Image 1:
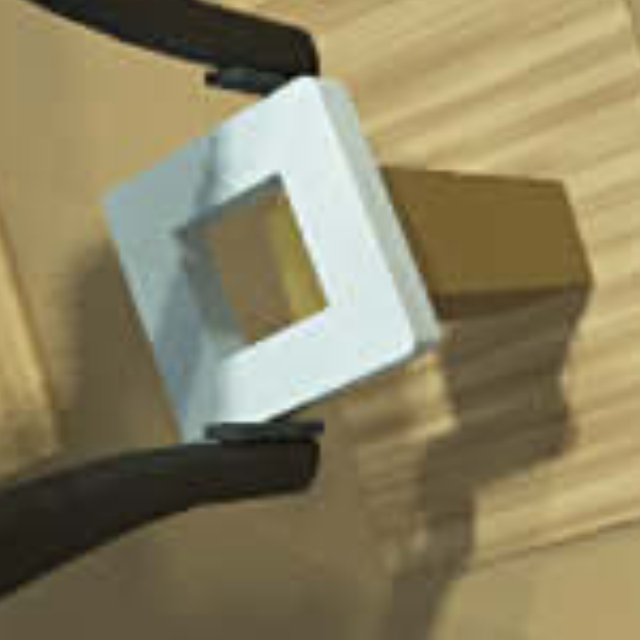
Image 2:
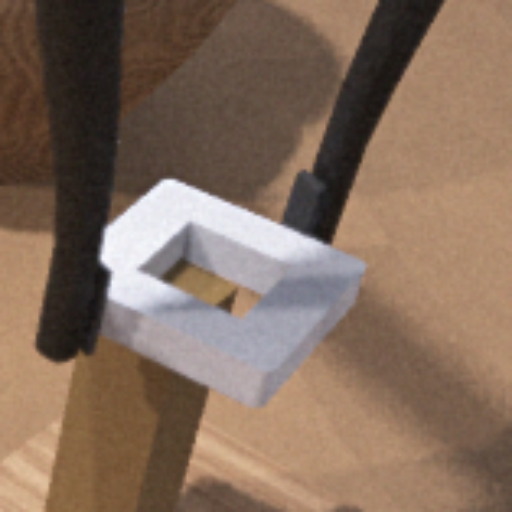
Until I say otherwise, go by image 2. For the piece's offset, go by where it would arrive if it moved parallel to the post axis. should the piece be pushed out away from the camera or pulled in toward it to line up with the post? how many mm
pushed out away from the camera, 3 mm
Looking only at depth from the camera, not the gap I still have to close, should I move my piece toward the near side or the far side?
Toward the far side.
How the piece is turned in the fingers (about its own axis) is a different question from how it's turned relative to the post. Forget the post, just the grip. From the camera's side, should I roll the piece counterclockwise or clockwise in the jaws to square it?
clockwise
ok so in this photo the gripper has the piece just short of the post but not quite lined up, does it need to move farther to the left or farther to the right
farther to the left
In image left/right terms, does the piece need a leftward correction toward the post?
Yes
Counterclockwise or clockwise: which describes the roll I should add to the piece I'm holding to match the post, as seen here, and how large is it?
Clockwise, 5°.
